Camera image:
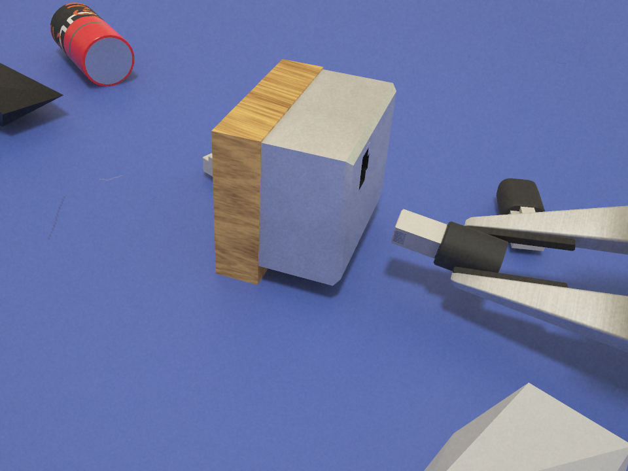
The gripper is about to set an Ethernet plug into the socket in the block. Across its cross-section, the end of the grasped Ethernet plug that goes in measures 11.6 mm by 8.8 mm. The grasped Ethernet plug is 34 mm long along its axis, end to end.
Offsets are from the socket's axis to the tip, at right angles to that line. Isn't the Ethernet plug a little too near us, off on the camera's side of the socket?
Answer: No

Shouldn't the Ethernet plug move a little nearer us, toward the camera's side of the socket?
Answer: Yes

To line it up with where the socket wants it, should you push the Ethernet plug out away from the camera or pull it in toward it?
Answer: Pull in

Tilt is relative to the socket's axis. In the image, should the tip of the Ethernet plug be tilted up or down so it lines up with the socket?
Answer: down

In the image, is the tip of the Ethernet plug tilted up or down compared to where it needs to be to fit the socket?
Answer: up

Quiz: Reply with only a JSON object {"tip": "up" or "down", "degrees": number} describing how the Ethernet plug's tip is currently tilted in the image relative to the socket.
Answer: {"tip": "up", "degrees": 6}

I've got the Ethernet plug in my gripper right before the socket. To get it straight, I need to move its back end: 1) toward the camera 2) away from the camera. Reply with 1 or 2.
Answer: 1

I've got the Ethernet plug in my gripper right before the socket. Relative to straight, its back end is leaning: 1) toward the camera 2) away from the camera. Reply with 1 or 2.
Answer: 2

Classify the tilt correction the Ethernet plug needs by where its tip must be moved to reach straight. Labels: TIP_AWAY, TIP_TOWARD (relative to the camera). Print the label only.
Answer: TIP_AWAY

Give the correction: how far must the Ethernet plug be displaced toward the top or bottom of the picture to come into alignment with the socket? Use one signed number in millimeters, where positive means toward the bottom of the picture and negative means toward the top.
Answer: -15.0 mm
